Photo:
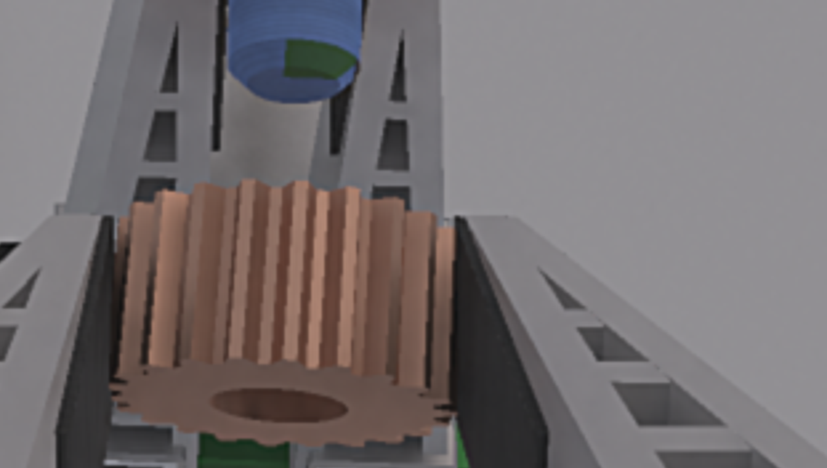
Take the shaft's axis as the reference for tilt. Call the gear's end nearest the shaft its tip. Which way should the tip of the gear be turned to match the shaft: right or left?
Left
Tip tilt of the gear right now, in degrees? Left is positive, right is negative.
-2°
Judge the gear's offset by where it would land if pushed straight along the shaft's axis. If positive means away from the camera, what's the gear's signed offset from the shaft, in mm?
+6.2 mm
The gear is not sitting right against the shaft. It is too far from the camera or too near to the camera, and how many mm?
Too far from the camera, by 6.2 mm.
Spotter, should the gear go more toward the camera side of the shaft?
Yes
